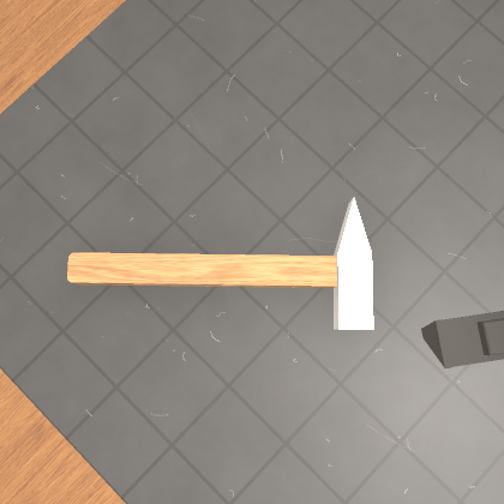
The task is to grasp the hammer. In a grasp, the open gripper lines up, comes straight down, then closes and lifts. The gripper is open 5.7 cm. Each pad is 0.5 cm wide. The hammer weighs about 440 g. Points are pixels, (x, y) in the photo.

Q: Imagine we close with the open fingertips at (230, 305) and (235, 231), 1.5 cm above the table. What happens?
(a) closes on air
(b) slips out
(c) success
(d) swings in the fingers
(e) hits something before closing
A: d
